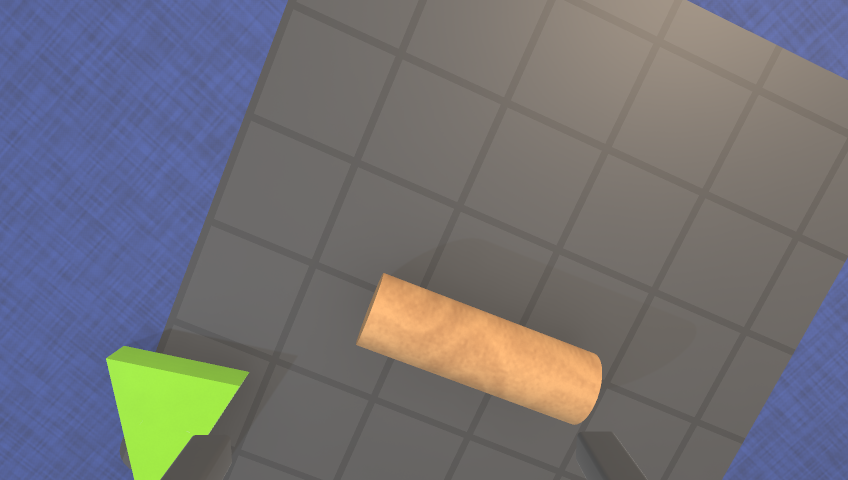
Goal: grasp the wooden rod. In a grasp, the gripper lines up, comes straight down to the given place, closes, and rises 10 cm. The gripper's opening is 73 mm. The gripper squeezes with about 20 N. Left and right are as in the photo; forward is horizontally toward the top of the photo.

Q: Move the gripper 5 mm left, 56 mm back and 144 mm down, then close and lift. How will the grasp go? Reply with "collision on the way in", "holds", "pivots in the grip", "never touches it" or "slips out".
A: collision on the way in

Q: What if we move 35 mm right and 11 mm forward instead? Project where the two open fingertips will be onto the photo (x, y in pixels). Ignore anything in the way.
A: (400, 397) and (742, 395)

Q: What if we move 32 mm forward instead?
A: (222, 301) and (583, 301)

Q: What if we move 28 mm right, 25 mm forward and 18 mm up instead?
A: (352, 368) and (769, 366)

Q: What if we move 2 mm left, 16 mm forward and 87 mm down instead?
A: (299, 278) and (500, 278)
